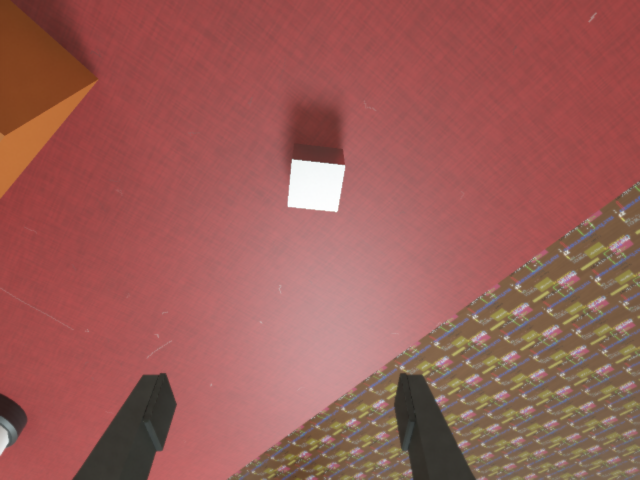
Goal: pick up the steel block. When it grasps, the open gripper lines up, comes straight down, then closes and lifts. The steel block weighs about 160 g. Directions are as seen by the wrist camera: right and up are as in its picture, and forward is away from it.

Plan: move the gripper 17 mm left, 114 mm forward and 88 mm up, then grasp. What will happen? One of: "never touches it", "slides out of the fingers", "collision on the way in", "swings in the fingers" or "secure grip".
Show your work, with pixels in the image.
Open fingertips: (213, 171) and (332, 171)
Their height above the table: 8 mm
Way in: a finger hits the steel block at (336, 170).
Answer: collision on the way in

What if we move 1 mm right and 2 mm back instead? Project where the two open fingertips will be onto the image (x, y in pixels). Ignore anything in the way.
(173, 391) and (401, 390)

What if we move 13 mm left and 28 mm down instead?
(131, 476) and (356, 476)

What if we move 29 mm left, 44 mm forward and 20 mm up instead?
(142, 303) and (310, 303)

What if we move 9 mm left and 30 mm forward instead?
(176, 360) and (357, 360)
